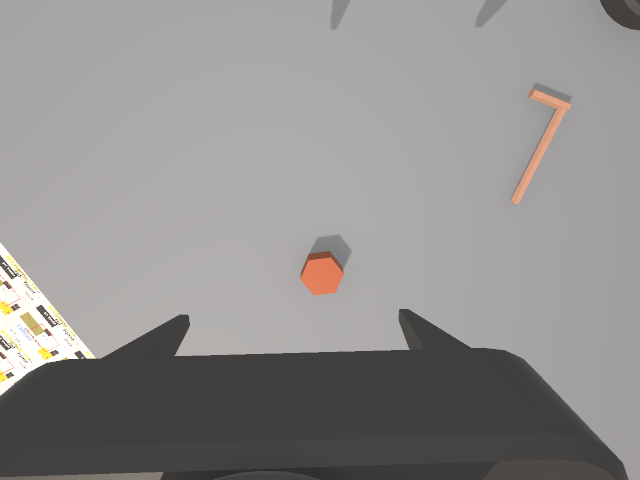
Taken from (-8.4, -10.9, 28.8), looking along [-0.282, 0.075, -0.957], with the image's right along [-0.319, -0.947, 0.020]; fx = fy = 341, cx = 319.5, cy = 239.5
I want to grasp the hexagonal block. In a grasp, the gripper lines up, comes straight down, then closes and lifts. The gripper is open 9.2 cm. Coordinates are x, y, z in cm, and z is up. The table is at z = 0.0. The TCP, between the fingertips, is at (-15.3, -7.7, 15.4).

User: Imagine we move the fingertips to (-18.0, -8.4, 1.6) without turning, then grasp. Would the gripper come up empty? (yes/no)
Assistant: yes

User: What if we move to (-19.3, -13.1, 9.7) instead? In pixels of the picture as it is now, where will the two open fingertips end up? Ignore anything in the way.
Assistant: (329, 300) and (477, 296)

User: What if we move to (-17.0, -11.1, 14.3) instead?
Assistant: (278, 315) and (470, 310)

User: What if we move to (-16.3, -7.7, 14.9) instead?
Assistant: (202, 332) and (401, 327)

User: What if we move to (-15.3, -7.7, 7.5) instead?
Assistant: (230, 258) and (370, 254)
